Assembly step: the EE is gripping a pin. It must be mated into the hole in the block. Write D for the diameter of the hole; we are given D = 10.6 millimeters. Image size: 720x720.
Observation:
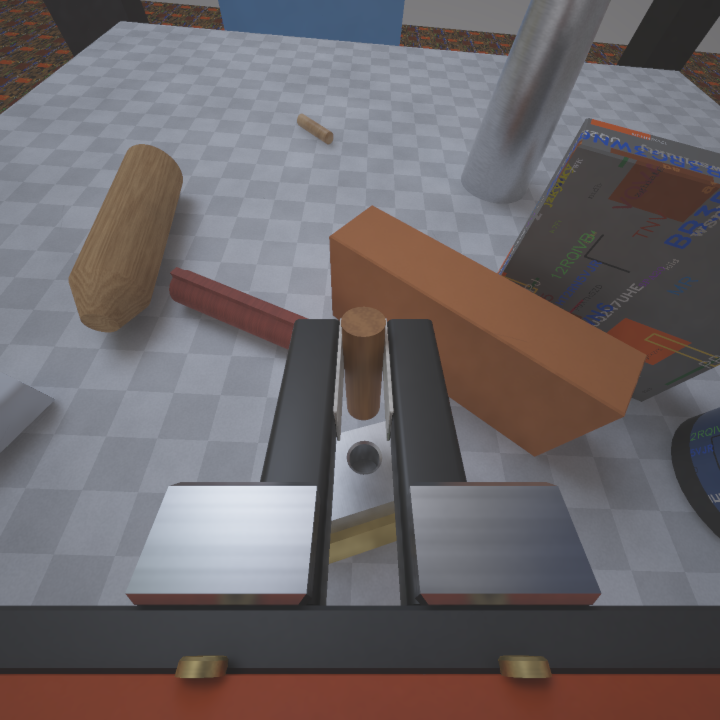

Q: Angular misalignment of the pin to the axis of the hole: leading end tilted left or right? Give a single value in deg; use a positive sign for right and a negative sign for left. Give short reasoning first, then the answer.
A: Leading end at [363, 405]
30 mm back along its center line: [363, 337]
If it were straight, that would be at [363, 337]
The difference has a component of 0.0 px left
At about 4.12 px/mm, that's 0.0 / 4.12 = 0.0 mm
Its tail end leans asin(0.0 / 30) = 0° that way
Answer: 0

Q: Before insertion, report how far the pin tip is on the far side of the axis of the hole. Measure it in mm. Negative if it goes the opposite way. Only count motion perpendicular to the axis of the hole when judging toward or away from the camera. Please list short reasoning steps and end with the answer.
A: Leading end at [363, 405], hole at [364, 457]
Gap along the axis ≈ 20.1 mm
Pushed straight in, it lands at [363, 436]
Its miss has a component of 20.4 px away from the camera
Scale that way ≈ 2.64 px/mm
Offset = 20.4 / 2.64 = 7.7 mm
Answer: 7.7

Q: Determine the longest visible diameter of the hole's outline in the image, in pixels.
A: 31

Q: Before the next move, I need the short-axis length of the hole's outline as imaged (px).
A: 29

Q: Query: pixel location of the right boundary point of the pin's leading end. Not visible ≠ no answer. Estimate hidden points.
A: [379, 406]

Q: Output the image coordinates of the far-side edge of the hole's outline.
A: [364, 442]

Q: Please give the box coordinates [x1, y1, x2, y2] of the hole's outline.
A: [349, 443, 379, 472]

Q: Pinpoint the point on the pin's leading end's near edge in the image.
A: [363, 420]

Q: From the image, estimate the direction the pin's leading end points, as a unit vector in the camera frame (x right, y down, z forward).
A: [0.00, 0.66, 0.75]

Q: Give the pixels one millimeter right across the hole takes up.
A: 2.9

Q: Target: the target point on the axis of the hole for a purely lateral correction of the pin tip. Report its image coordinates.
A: [364, 428]
